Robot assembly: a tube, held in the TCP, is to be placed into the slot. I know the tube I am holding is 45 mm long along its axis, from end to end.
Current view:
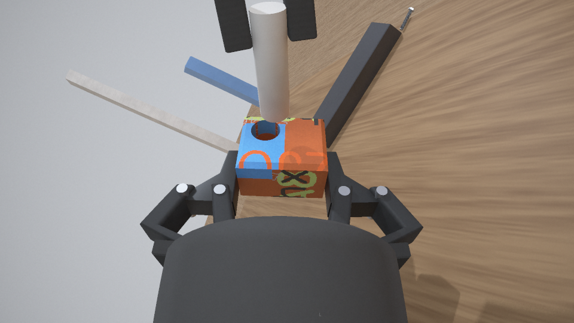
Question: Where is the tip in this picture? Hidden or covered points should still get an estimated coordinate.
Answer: (275, 113)
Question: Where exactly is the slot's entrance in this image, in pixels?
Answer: (265, 129)
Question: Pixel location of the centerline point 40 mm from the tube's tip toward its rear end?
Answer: (268, 20)
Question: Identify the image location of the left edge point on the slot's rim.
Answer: (250, 130)
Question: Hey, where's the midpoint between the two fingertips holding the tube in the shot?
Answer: (270, 41)
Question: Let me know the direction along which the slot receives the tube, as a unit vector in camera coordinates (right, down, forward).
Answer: [-0.02, 0.63, 0.78]
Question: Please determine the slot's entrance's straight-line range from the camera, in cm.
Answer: 12.7 cm
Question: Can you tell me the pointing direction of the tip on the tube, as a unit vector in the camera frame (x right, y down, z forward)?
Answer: [0.03, 0.64, 0.76]
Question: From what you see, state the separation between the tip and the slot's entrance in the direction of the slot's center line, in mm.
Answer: 9.6 mm
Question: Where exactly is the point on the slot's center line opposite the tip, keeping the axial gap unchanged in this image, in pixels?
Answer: (264, 112)
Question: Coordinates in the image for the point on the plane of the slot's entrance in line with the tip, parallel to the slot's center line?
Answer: (275, 130)
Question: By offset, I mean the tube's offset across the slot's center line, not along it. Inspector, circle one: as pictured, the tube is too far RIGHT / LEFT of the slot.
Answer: Right
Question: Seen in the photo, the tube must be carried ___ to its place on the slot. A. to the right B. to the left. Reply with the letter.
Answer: B
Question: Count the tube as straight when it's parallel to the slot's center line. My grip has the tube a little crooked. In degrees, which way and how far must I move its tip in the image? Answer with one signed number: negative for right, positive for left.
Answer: 3°
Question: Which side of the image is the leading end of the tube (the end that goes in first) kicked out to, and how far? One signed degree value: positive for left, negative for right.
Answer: -3°
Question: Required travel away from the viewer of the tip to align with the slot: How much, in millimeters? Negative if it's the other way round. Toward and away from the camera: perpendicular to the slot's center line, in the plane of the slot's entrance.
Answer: 0.7
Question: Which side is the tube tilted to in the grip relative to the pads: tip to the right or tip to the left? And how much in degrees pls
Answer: Left, 4°
